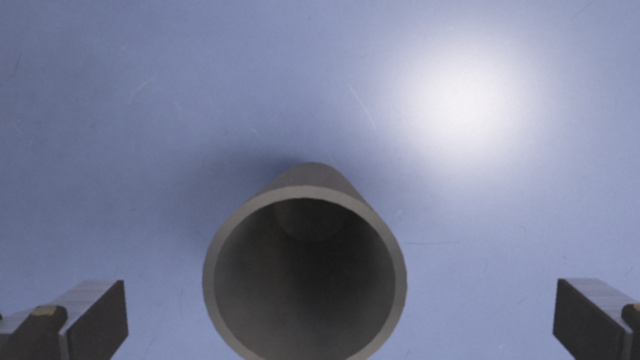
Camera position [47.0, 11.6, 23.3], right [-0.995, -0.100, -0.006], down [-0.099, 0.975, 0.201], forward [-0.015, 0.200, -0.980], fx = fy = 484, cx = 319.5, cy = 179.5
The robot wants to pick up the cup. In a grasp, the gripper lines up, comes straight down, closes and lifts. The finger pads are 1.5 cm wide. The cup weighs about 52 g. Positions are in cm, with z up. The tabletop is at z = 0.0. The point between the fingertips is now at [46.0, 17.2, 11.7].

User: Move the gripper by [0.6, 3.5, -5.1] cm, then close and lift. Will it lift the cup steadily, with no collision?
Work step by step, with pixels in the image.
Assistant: Open fingertips: [164, 329] and [456, 329]
Their height above the table: 6.6 cm
Way in: clear.
The fingers overlap it by 3.1 cm from their tips.
They meet a corner or a slope.
That's too steep for friction to hold.
Answer: No.

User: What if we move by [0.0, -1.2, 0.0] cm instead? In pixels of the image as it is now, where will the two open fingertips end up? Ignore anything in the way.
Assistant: [127, 264] and [563, 262]

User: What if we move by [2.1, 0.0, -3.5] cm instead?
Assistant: [104, 251] and [439, 250]
